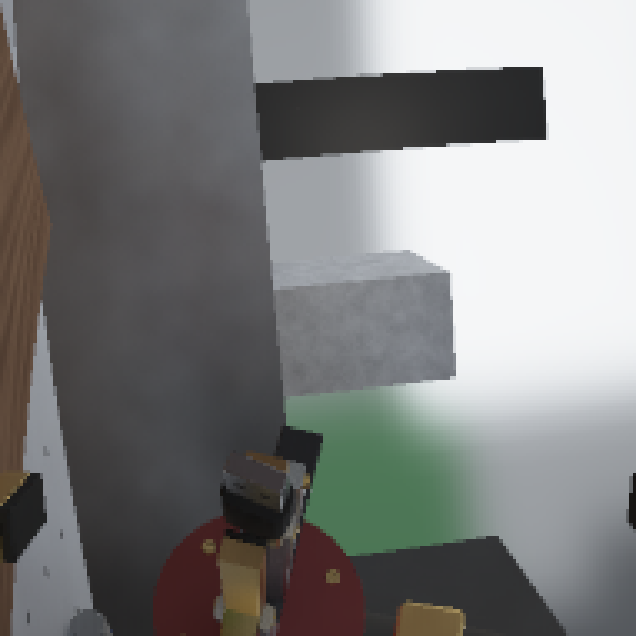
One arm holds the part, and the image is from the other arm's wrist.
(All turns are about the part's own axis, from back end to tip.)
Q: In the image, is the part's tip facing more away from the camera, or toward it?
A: toward
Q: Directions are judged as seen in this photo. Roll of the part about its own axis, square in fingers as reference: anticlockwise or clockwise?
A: clockwise
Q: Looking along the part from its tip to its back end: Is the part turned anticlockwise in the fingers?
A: no
